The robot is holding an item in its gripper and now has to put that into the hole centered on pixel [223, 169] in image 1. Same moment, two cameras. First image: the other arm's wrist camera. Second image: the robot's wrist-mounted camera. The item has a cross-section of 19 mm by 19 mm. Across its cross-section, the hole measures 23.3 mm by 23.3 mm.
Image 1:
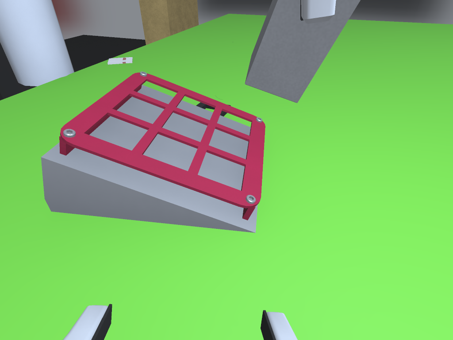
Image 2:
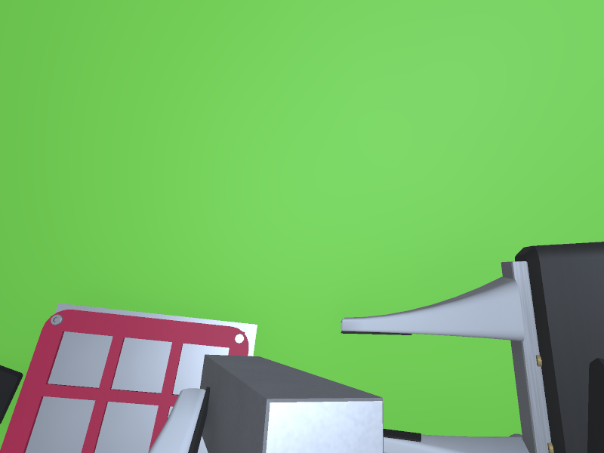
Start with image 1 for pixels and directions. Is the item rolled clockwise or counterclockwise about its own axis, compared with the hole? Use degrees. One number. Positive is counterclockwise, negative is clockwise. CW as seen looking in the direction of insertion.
+3
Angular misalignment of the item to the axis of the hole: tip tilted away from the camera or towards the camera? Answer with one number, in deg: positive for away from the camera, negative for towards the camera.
+14
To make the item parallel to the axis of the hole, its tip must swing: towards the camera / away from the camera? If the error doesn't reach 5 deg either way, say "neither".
Towards
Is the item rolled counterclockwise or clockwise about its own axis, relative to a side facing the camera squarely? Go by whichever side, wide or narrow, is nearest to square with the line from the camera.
Counterclockwise
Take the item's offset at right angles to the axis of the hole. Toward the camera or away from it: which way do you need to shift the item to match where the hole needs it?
Away
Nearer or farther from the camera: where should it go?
farther
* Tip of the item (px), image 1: (272, 78)
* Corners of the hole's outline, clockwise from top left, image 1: (206, 149), (245, 164), (241, 190), (197, 174)
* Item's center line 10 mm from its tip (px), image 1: (285, 53)
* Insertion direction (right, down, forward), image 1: [-0.33, 0.73, 0.59]
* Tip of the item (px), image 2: (229, 385)
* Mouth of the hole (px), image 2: (201, 370)
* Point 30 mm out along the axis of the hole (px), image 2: (191, 377)
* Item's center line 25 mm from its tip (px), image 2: (246, 400)
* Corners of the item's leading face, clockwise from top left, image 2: (204, 354), (259, 356), (253, 416), (195, 418)
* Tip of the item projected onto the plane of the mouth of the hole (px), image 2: (236, 370)
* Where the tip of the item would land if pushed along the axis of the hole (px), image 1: (221, 190)
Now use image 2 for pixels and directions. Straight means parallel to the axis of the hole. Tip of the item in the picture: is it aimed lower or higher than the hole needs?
higher
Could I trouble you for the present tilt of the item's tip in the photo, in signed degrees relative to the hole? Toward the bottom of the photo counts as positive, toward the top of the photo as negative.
-2°
